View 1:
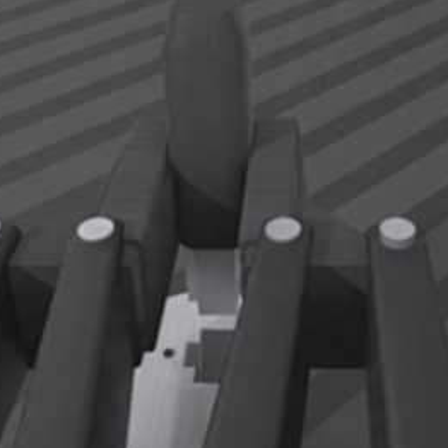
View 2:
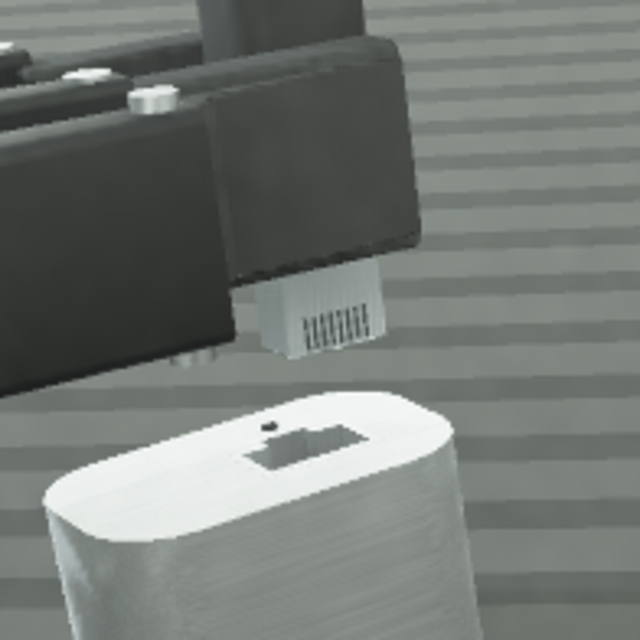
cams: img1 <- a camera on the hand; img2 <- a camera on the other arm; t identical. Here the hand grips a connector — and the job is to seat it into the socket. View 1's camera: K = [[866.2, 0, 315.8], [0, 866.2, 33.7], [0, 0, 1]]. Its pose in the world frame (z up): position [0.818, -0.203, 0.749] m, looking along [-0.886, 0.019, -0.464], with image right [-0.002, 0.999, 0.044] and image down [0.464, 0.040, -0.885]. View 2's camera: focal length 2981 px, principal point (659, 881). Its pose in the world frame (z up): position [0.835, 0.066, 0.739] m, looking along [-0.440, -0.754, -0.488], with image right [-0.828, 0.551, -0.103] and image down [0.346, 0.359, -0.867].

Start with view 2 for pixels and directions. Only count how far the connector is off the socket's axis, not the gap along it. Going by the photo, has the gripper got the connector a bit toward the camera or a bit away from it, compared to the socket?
A bit away from the camera, 1 mm.
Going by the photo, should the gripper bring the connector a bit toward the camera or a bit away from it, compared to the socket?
A bit toward the camera, 1 mm.
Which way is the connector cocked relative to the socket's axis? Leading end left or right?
left
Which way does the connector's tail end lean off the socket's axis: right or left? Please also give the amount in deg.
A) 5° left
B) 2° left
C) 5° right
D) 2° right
D
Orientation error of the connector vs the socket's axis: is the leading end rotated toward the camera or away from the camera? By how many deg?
4° toward
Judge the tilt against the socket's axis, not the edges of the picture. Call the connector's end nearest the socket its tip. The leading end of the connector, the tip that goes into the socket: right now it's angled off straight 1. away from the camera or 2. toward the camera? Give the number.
2
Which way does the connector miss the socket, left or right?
right
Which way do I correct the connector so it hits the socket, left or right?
left
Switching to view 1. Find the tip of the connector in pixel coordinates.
(221, 293)
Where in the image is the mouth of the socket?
(217, 355)
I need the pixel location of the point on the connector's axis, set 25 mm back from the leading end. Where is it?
(214, 172)
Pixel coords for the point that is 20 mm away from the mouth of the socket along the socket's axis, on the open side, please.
(216, 269)
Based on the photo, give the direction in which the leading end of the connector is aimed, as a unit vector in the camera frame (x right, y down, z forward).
[0.00, 0.91, 0.41]
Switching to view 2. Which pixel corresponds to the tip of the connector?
(324, 342)
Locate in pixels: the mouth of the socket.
(306, 447)
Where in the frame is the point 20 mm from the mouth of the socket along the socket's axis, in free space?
(275, 269)
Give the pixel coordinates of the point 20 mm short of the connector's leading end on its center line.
(299, 155)
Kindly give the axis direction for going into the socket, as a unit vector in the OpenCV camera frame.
[0.10, 0.87, 0.49]
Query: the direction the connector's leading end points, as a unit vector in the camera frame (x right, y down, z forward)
[0.08, 0.90, 0.43]
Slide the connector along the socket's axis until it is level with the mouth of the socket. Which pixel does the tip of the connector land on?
(340, 438)
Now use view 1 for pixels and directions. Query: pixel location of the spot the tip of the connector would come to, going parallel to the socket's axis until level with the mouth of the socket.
(221, 338)
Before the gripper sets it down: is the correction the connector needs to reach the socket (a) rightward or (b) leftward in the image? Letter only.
b
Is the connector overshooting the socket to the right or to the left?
right
